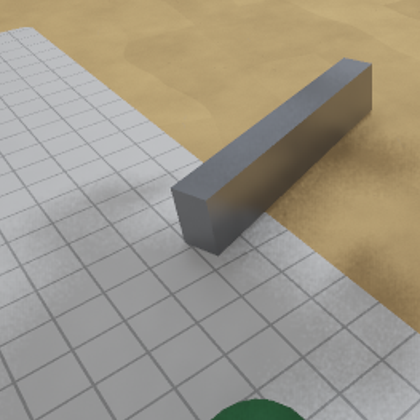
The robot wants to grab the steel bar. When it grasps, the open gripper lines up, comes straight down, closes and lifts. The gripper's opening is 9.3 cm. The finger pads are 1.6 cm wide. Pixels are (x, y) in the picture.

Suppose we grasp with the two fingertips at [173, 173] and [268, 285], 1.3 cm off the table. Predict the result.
It swings in the fingers, since they grip too far from its center of mass.
